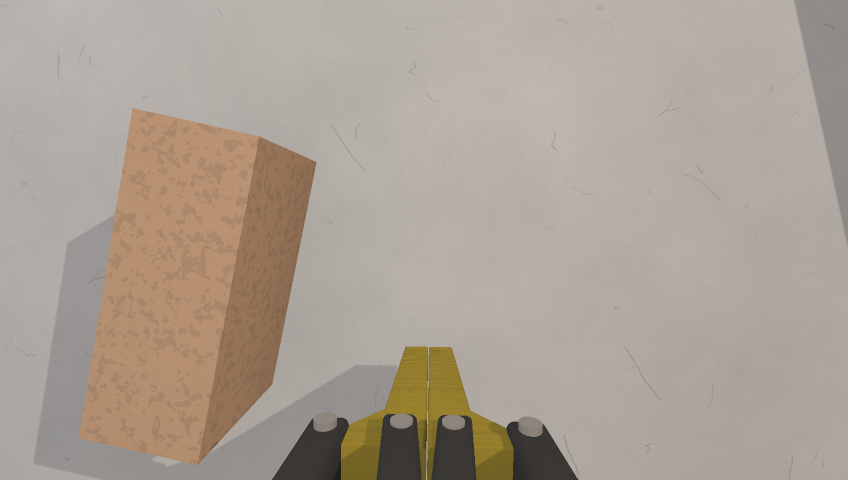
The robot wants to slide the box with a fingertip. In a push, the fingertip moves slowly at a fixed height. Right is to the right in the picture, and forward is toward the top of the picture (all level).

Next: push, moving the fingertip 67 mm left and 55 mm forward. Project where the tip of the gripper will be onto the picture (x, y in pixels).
[221, 202]

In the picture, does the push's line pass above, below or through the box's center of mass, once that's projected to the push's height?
Above it

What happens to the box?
It slides, and turns counterclockwise by about 25° (seen from above).
